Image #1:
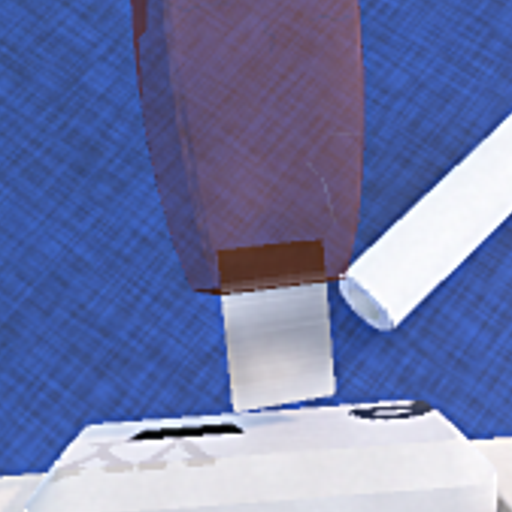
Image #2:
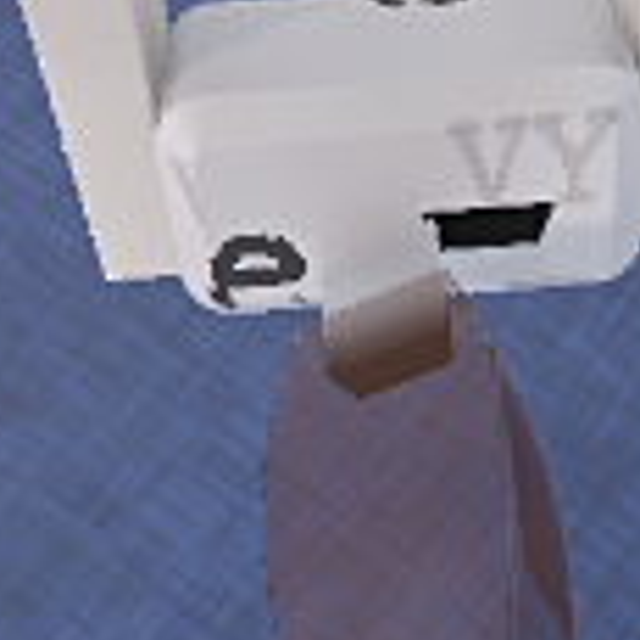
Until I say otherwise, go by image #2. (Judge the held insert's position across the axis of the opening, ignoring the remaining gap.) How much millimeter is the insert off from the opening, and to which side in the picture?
7.3 mm to the left
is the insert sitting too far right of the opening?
no
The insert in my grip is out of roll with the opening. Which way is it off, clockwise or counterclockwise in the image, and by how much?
Counterclockwise, by 20°.
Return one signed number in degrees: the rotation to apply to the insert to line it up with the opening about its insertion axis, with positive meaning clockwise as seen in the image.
20
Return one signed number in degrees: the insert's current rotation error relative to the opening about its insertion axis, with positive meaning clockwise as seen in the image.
-20
